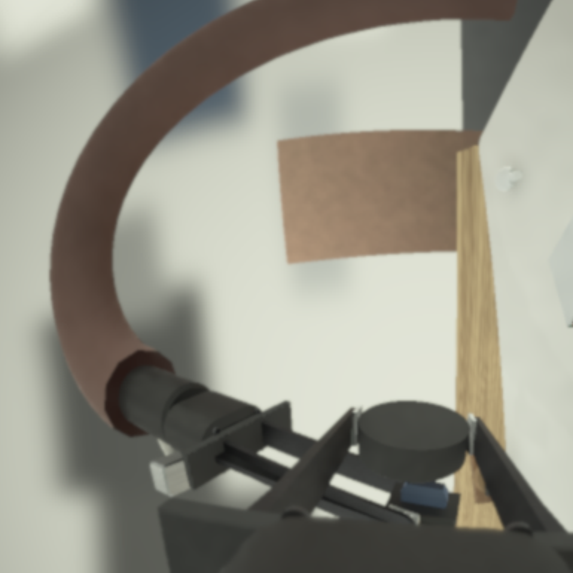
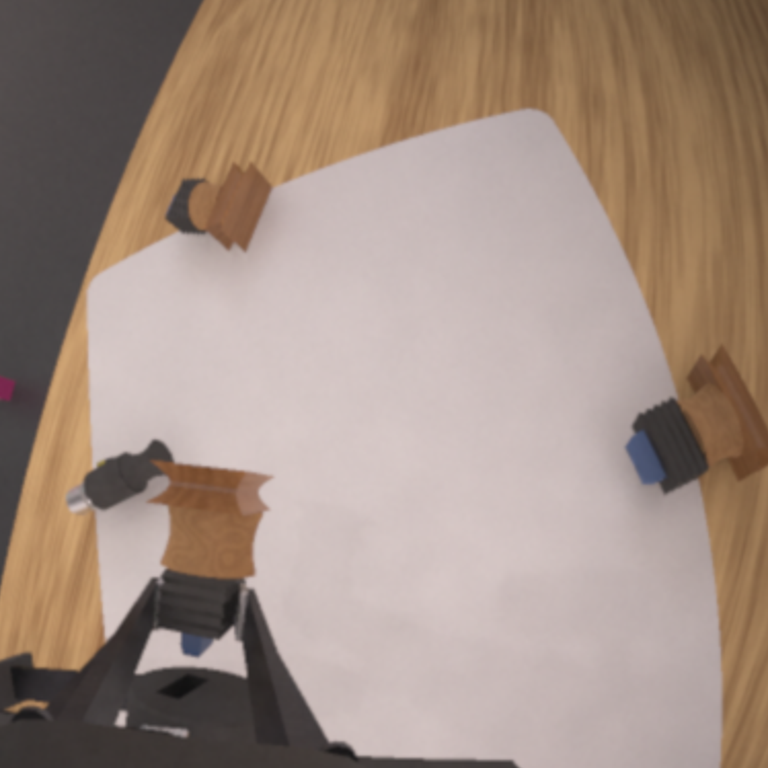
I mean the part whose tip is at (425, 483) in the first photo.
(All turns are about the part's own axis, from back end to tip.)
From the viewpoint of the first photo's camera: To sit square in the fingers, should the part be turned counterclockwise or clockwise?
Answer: Clockwise

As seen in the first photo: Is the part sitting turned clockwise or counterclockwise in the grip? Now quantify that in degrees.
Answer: 15 deg counterclockwise
